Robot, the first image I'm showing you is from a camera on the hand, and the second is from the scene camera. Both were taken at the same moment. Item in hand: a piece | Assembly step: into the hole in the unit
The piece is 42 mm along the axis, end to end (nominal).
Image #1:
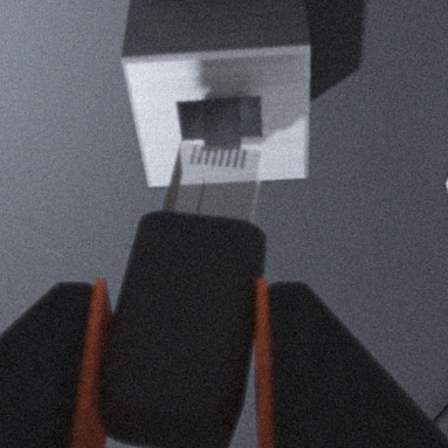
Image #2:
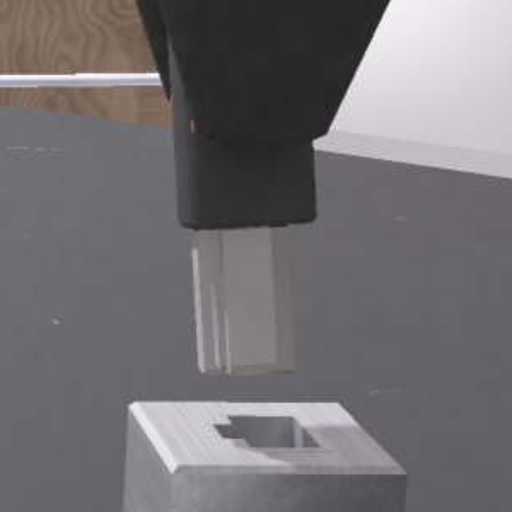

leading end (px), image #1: (221, 161)
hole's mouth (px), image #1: (220, 118)
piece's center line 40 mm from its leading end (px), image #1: (167, 416)
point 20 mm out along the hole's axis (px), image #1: (219, 216)
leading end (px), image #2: (254, 369)
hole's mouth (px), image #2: (272, 431)
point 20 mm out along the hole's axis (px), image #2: (284, 243)
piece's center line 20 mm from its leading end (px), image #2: (243, 176)
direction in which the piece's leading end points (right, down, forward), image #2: [0.06, 1.00, 0.07]
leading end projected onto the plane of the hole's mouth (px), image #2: (250, 431)
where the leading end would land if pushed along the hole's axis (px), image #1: (221, 131)

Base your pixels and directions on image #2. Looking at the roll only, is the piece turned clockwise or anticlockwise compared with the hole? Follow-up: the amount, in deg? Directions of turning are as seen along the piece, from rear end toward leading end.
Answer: clockwise, 4 deg

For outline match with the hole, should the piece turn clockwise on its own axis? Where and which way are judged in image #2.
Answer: no

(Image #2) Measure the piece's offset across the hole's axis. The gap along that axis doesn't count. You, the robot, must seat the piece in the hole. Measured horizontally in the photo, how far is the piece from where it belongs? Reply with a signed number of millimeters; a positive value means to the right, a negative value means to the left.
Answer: -2.3 mm

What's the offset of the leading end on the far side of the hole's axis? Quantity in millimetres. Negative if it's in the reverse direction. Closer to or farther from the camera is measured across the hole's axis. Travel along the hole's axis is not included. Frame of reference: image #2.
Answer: -0.6

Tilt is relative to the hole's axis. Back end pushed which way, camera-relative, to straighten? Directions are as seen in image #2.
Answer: Toward the camera.

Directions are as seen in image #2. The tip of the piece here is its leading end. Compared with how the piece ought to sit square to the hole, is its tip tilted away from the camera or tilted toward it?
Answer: Toward it

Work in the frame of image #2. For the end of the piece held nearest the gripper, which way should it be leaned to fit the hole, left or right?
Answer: right

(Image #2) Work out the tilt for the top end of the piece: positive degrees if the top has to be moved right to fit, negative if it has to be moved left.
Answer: +7°

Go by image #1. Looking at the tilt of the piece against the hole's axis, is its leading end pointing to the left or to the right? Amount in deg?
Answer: right, 9 deg

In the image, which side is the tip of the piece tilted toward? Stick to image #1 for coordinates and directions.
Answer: Right

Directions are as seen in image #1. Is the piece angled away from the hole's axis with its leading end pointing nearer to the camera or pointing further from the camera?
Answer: nearer

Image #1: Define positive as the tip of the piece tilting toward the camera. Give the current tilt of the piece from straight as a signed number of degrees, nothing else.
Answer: 5
